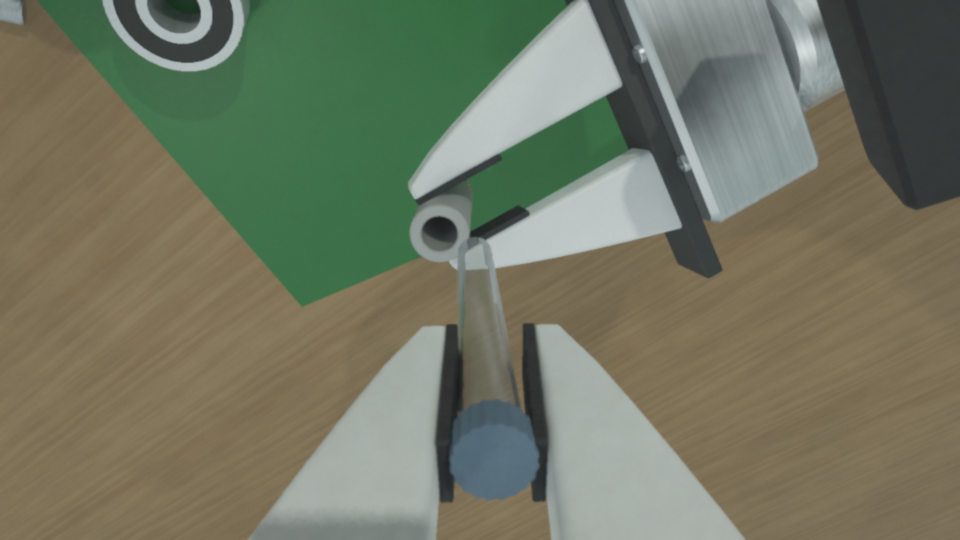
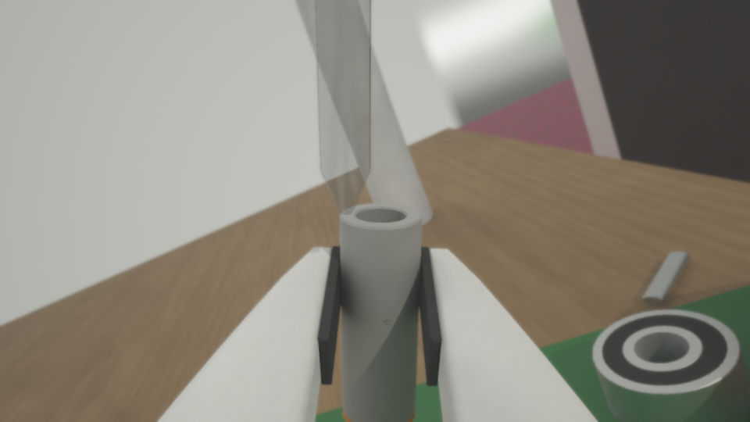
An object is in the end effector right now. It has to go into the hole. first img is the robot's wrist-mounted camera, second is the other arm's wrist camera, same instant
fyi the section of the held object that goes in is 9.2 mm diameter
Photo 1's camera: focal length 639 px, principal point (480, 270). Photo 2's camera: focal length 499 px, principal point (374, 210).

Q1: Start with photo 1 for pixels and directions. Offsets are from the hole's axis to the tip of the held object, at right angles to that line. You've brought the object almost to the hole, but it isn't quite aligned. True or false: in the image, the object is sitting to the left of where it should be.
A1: False

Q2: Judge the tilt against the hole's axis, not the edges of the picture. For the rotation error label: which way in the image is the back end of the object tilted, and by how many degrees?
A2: Right, 2.3°

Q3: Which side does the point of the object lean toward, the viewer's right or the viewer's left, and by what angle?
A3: The viewer's left, 2.3°

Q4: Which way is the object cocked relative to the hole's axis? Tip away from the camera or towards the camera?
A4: Away

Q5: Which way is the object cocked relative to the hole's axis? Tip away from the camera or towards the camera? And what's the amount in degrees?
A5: 1.7° away

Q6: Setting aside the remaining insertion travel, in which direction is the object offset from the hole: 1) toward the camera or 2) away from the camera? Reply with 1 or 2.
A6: 2

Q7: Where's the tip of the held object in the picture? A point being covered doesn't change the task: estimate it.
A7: (474, 245)

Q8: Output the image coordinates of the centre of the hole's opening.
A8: (439, 234)

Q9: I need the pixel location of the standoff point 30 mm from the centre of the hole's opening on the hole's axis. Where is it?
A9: (430, 270)

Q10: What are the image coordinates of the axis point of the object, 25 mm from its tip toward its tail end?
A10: (476, 274)

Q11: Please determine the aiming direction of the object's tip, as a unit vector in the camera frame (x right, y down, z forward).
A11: [-0.03, -0.31, 0.95]

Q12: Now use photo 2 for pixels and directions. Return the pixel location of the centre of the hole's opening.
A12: (380, 214)

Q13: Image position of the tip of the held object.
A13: (346, 212)

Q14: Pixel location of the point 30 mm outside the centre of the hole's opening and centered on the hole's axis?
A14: (382, 59)

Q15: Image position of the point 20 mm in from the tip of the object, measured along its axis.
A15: (344, 104)

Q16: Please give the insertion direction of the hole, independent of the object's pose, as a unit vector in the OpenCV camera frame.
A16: [-0.01, 0.96, 0.30]

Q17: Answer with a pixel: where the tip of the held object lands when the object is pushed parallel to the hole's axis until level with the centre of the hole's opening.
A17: (346, 226)

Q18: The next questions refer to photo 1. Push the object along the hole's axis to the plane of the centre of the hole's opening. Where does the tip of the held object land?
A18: (474, 242)
